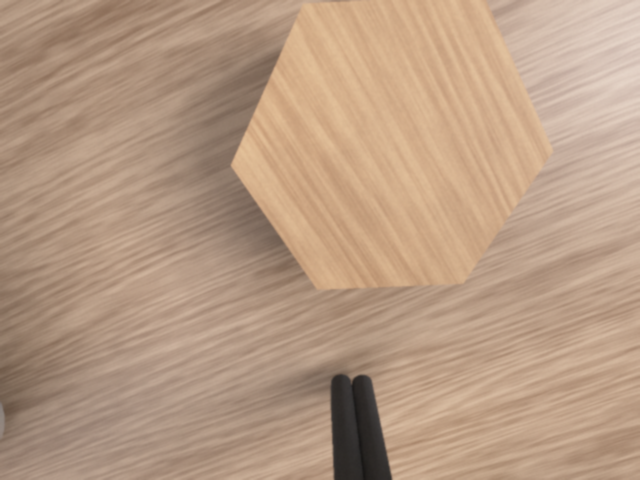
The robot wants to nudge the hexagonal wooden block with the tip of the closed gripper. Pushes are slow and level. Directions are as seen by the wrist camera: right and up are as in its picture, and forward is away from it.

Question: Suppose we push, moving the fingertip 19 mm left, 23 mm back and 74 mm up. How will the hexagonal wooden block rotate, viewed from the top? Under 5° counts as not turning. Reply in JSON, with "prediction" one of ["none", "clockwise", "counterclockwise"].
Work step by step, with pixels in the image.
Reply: The push goes from (350, 388) to (290, 152).
In the image, it goes mostly up.
The center of mass is at (380, 152). Projected to the push's height, it's at (375, 150).
The push's line passes left of the center of mass.
Pushing up, left of the center of mass, turns it clockwise.
Answer: {"prediction": "clockwise"}

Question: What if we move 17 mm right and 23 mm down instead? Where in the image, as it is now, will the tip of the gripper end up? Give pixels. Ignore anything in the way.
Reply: (401, 457)
